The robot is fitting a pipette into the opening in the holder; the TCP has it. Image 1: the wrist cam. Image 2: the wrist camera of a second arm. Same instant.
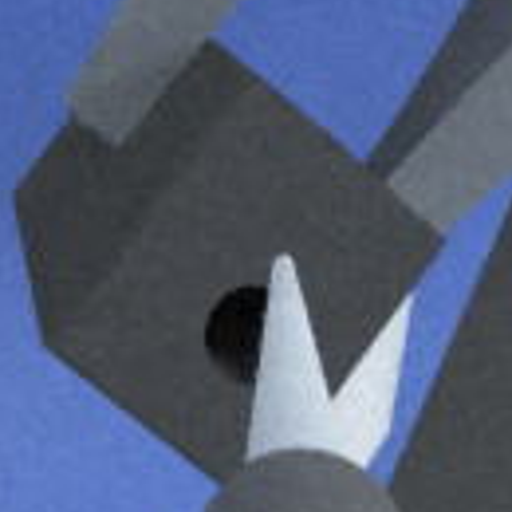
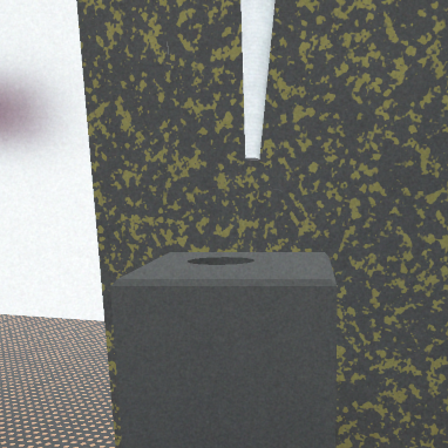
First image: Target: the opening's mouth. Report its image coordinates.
[252, 335]

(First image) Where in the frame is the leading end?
[283, 264]

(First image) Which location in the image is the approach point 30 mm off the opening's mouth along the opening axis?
[314, 442]

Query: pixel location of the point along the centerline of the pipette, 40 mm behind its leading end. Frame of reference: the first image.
[296, 481]

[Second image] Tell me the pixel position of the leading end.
[252, 159]

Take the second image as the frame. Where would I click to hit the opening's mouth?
[221, 260]

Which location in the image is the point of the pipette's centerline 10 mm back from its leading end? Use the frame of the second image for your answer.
[255, 65]

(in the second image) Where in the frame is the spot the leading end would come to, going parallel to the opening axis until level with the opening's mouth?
[254, 267]

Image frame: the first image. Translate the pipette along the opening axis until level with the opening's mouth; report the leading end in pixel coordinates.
[260, 233]

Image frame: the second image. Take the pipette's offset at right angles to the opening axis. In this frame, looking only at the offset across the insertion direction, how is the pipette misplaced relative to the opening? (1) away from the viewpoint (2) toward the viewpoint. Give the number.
2

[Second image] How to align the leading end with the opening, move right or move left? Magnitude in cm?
left, 0.40 cm

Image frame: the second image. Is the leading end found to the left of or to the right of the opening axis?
right

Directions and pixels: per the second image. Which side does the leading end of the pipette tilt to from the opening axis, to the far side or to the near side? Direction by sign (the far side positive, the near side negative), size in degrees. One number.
-9.7

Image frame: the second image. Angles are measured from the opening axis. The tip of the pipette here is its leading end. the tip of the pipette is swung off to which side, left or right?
left

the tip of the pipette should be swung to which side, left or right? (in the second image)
right
